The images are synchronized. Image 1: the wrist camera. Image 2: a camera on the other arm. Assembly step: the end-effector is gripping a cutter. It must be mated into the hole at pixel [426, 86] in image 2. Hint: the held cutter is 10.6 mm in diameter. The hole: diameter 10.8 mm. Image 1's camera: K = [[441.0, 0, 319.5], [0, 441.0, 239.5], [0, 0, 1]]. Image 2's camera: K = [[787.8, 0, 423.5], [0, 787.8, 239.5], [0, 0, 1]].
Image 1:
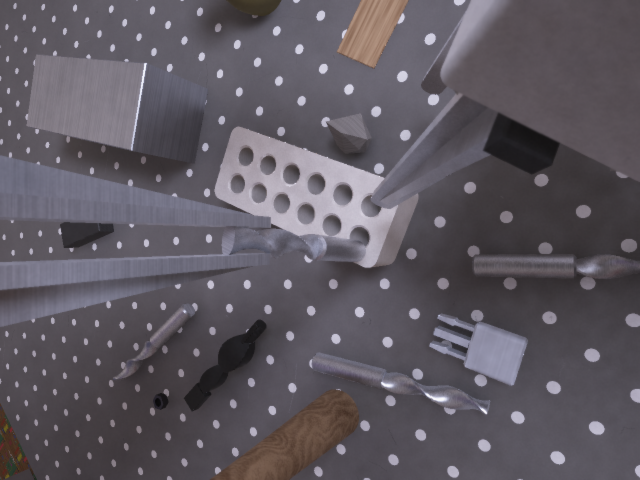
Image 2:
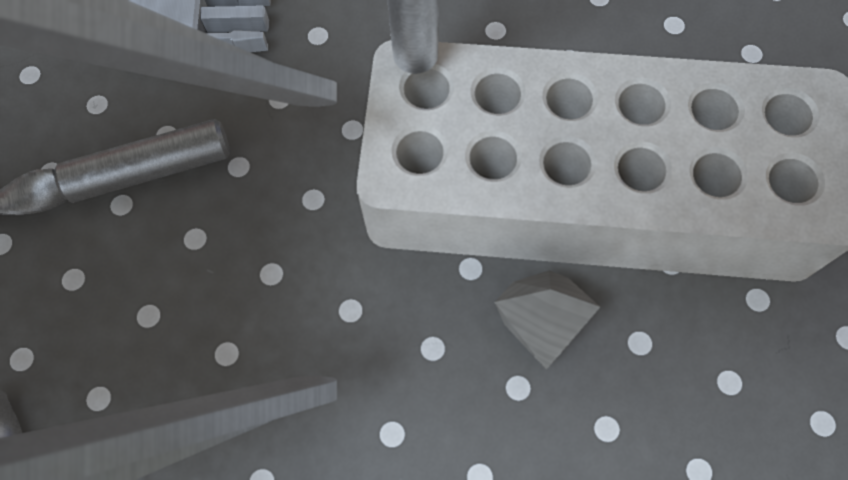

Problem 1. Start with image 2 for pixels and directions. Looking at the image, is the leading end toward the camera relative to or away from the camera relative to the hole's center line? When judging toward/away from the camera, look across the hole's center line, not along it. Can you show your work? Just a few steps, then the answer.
Image 2: leading end at (415, 55), hole at (426, 86)
Image 1: leading end at (356, 251), hole at (358, 237)
Let g be the gap along the axis, d the offset away from image 2's camera, and s the offset to the right in image 2
s ≈ -2.3 mm
In image 2 it looks 7.0 mm out along the axis: 0.52 g + 0.86 d + 0.01 s = 7.0
In image 1 it looks 6.5 mm across the axis (down is positive): 0.97 d - 0.24 s = 6.5
Solving: g = 3.4 mm, d = 6.1 mm
So: away
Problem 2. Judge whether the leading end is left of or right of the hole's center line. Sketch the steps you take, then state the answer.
Leading end at (415, 55), hole at (426, 86)
Gap along the axis ≈ 3.5 mm
Pushed straight in, it lands at (416, 63)
Its miss has a component of 9.6 px left
Scale that way ≈ 4.27 px/mm
Offset = 9.6 / 4.27 = 2.2 mm
So: left
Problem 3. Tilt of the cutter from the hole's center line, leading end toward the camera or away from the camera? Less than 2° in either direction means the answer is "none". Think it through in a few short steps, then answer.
Leading end at (415, 55)
10 mm back along its center line: (414, 32)
If it were straight, that would be at (414, 30)
The difference has a component of 2.3 px toward the camera
At about 3.86 px/mm, that's 2.3 / 3.86 = 0.6 mm
Its tail end leans asin(0.6 / 10) = 3° that way, so its leading end points away from the camera
So: away
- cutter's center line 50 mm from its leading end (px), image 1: (304, 246)
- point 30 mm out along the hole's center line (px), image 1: (329, 237)
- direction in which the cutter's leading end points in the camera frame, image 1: [0.48, 0.06, 0.88]
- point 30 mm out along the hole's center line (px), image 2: (424, 6)
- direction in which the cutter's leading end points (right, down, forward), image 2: [0.01, 0.29, 0.96]
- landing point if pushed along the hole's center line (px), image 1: (359, 251)
